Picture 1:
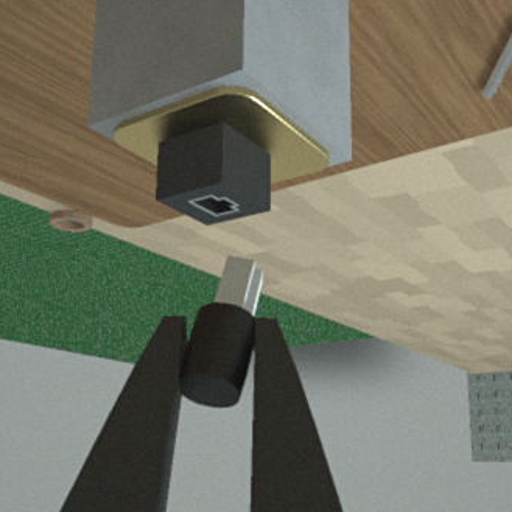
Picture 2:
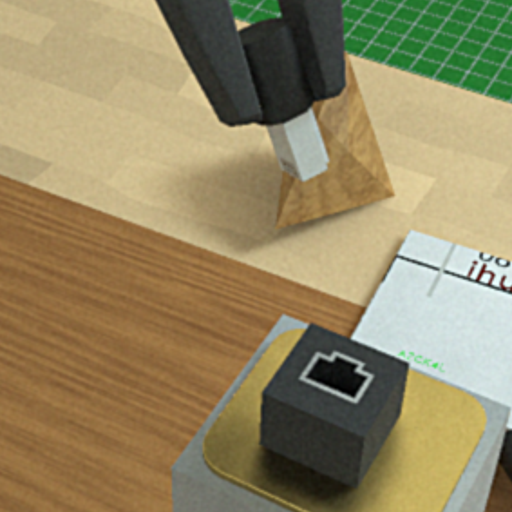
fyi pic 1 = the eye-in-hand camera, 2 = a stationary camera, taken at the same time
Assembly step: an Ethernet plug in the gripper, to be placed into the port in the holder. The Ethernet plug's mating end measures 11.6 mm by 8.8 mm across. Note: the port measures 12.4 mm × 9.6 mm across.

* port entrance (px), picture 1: [214, 205]
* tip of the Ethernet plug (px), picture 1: [240, 272]
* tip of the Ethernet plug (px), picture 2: [304, 170]
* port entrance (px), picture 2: [336, 377]
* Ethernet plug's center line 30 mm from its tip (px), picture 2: [263, 50]
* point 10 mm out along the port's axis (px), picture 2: [339, 347]
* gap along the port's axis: 31.3 mm
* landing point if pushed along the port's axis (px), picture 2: [297, 267]
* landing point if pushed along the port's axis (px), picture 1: [242, 155]
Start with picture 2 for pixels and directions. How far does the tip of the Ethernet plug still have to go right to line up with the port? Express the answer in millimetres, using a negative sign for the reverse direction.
11.4
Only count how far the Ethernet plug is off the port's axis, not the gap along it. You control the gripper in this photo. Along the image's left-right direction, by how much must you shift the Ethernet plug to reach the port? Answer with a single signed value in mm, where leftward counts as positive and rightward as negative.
-11.4 mm
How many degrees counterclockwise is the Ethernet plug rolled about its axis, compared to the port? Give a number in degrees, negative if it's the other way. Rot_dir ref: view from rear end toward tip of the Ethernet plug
-34
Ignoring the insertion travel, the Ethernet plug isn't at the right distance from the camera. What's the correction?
Bring it closer to the camera.
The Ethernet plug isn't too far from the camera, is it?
Yes, it is.
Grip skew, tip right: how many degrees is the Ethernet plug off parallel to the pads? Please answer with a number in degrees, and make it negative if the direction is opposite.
10
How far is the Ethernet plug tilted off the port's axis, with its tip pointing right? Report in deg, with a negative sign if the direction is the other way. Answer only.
22
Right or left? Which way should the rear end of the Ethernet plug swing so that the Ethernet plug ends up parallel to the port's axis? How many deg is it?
right, 22°
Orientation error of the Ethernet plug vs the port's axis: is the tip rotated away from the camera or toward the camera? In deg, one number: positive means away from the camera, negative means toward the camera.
-15
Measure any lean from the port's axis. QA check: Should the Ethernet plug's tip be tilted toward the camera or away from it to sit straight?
The tip should be tilted 15° away from the camera.
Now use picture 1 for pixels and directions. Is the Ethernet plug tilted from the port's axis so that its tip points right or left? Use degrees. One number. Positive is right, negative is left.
11
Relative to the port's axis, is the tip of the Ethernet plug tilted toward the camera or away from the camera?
away
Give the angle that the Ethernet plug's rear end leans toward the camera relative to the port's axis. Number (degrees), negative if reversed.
23
